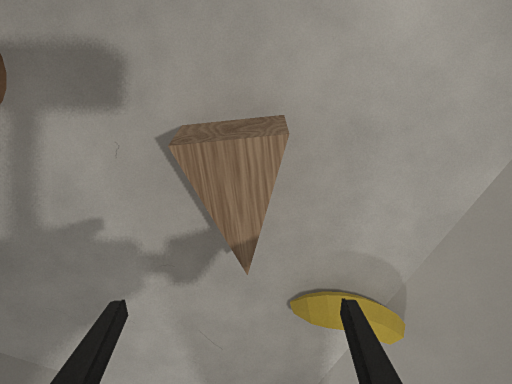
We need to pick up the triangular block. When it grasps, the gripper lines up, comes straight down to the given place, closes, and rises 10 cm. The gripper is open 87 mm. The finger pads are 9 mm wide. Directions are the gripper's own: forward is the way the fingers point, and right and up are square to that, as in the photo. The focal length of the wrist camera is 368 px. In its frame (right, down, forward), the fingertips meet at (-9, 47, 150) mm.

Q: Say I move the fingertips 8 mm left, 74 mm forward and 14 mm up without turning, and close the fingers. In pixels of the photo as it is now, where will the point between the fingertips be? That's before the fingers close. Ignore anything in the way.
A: (225, 194)

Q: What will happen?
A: The fingers miss it, and close on air.

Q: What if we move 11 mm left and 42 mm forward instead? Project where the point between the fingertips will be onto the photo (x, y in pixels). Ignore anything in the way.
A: (217, 247)

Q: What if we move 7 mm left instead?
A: (217, 306)

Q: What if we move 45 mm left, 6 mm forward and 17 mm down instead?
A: (132, 326)

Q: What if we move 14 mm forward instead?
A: (236, 283)
